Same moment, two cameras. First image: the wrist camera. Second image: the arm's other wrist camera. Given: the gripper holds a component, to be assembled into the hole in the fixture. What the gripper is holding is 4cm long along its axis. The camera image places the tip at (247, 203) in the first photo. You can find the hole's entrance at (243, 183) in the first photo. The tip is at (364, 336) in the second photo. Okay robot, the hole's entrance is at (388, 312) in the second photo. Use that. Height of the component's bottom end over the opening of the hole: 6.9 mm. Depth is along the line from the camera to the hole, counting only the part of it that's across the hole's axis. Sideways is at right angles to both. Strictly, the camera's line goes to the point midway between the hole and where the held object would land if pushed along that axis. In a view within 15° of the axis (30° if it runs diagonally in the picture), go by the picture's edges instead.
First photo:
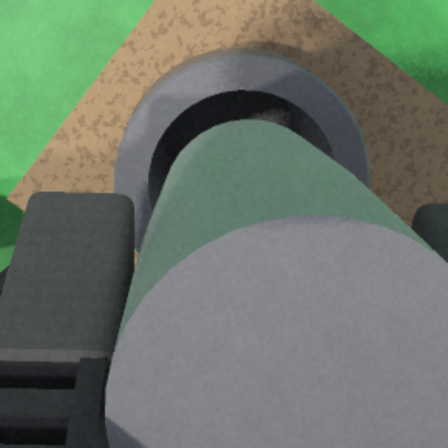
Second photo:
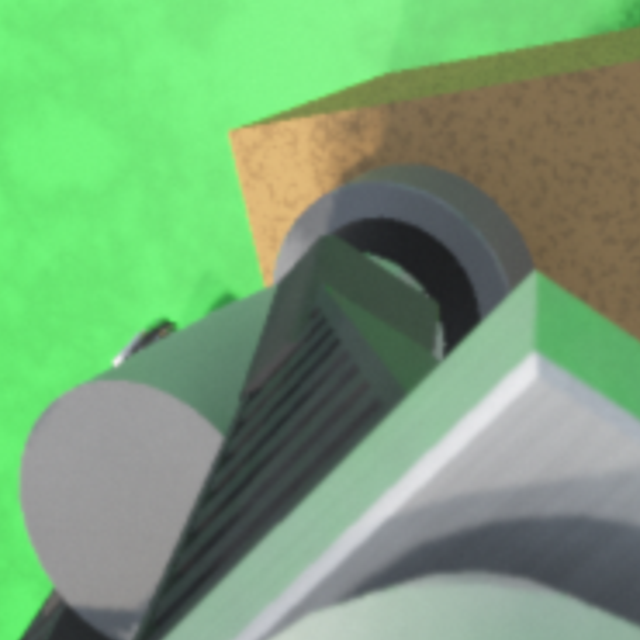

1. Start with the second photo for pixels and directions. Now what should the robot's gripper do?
It's lined up and straight, so guide it straight in.
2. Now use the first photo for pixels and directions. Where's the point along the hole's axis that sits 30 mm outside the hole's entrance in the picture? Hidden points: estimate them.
(273, 285)
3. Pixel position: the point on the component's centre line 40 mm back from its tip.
(307, 409)
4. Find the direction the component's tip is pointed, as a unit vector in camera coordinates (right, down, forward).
[-0.02, -0.15, 0.99]
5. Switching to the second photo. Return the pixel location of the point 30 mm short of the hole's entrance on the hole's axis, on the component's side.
(250, 424)
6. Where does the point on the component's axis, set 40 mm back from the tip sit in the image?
(139, 519)
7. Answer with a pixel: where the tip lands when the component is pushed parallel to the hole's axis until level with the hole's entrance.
(390, 314)
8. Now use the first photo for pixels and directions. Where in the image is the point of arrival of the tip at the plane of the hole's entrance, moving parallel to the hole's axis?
(242, 186)
